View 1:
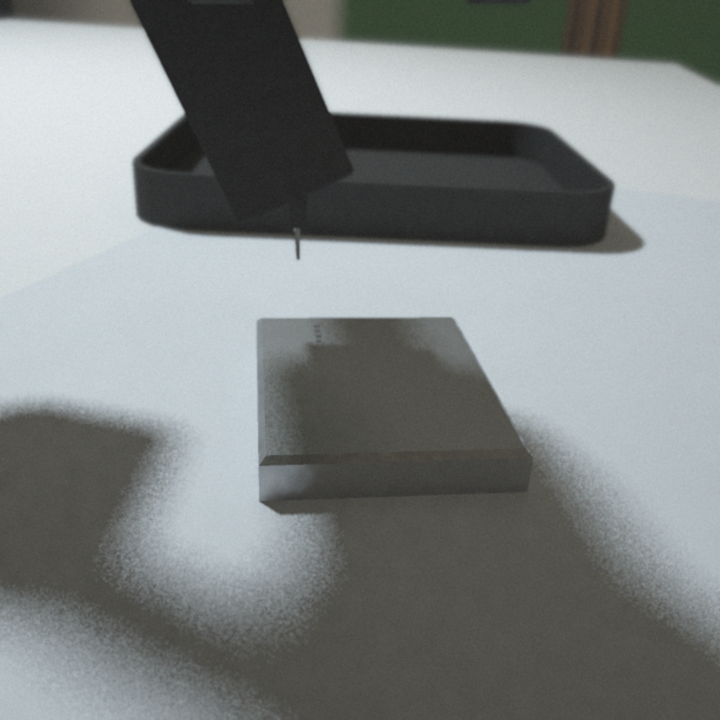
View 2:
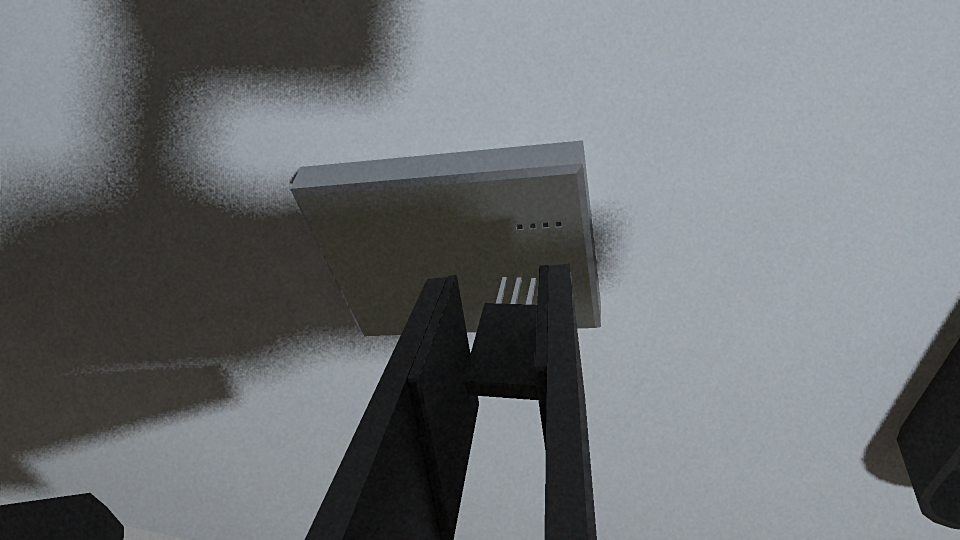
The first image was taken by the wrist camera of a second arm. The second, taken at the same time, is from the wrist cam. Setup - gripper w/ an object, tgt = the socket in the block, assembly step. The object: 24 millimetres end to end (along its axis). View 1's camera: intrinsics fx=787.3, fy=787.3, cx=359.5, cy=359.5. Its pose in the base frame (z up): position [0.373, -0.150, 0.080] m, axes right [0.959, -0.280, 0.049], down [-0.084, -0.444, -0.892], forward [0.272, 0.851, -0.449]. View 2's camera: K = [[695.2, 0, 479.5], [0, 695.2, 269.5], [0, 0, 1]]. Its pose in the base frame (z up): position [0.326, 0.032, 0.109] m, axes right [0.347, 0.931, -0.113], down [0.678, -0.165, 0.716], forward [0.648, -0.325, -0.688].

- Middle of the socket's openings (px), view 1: [318, 333]
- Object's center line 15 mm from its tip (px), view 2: [511, 347]
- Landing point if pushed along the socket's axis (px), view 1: [296, 334]
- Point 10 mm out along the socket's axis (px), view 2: [535, 262]
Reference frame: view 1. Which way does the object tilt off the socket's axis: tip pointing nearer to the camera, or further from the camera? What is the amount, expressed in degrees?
Further, 5.4°
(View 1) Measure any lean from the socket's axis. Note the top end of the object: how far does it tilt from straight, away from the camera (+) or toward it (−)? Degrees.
-5.4°
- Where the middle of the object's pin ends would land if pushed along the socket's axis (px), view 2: [533, 207]
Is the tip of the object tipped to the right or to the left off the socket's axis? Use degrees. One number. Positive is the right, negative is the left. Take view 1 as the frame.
1.4
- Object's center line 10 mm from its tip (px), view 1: [296, 204]
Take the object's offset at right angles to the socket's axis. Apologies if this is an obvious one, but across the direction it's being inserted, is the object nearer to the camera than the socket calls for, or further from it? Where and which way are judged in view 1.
nearer
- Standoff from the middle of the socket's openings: 19 mm
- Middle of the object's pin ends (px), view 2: [526, 279]
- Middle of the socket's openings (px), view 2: [538, 226]
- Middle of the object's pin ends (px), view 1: [297, 251]
